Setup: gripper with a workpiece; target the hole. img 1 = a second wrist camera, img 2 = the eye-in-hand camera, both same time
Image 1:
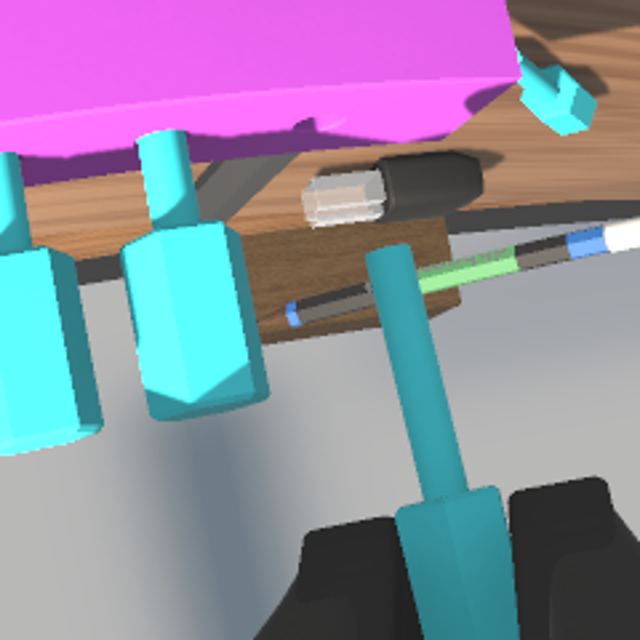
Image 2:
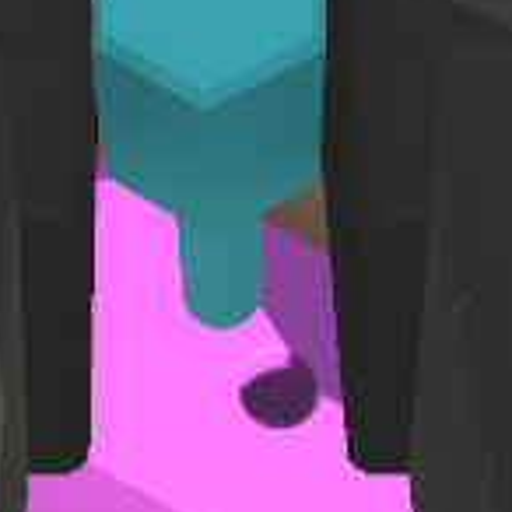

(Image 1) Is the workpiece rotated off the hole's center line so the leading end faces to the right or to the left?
Left
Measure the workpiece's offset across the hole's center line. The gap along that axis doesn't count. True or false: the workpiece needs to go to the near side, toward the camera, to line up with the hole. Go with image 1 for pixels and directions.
True
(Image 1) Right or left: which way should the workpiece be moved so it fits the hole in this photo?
left
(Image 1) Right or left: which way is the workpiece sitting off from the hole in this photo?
right
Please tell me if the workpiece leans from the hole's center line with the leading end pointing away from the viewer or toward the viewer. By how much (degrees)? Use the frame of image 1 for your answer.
0°
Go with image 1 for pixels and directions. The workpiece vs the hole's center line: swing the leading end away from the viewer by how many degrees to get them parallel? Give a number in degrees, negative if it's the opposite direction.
0
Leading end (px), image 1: x=387, y=251
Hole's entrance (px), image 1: x=319, y=123
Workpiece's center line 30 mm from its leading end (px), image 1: x=464, y=571
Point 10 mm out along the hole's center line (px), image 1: x=339, y=226
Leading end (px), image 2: x=221, y=292
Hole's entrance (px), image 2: x=278, y=387
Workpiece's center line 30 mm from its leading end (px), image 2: x=211, y=66
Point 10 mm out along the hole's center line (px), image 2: x=286, y=334
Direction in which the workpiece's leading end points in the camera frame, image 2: [0.04, 0.37, 0.93]
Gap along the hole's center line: 13 mm
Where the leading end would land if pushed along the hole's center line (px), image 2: x=215, y=364
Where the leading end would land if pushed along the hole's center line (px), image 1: x=360, y=118
